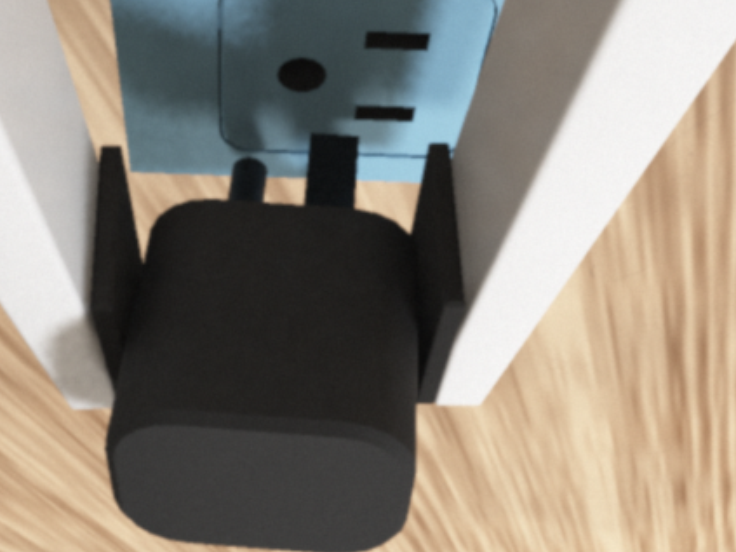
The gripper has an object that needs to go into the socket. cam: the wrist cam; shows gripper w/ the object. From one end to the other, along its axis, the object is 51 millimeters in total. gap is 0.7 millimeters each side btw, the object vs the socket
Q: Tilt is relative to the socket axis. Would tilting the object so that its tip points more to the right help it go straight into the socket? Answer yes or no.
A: no
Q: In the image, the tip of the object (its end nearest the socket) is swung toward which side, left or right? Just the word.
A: right
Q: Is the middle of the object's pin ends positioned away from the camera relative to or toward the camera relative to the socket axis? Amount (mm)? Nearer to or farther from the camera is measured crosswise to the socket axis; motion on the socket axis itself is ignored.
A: away, 15.0 mm
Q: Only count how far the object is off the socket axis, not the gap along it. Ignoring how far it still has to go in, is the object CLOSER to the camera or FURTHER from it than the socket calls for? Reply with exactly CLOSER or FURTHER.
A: FURTHER
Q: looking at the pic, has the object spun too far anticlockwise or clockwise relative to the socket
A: anticlockwise
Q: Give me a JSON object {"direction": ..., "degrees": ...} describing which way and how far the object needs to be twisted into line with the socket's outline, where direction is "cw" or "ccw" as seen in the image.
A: {"direction": "cw", "degrees": 2}
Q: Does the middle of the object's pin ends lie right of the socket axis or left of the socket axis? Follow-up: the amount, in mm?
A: left, 7.1 mm
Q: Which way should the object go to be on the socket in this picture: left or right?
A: right
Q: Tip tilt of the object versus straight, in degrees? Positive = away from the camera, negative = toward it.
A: +9°
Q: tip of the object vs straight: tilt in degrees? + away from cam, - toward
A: +9°
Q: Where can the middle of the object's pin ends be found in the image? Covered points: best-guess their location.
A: (293, 171)
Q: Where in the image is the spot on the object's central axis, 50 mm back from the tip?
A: (259, 487)
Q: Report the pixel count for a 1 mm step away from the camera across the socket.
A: 5.7
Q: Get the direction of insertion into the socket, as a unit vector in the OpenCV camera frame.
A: [0.01, -0.87, 0.49]
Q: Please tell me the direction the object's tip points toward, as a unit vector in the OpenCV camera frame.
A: [0.08, -0.78, 0.62]
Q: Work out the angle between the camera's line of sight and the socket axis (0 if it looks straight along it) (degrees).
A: 47 degrees
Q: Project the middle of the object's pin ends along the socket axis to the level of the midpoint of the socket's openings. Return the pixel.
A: (294, 156)
